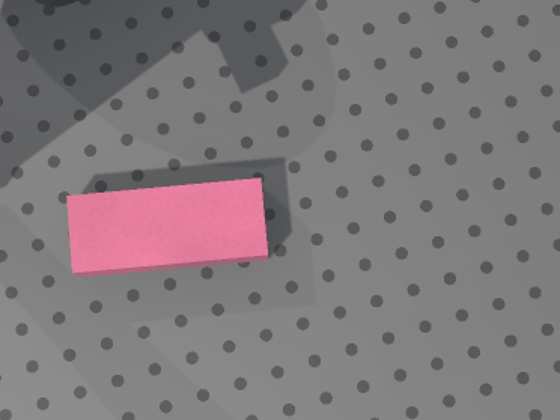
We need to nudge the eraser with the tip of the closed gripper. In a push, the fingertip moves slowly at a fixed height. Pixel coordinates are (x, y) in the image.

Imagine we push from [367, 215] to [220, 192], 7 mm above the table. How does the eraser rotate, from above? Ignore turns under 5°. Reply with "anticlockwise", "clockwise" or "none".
anticlockwise
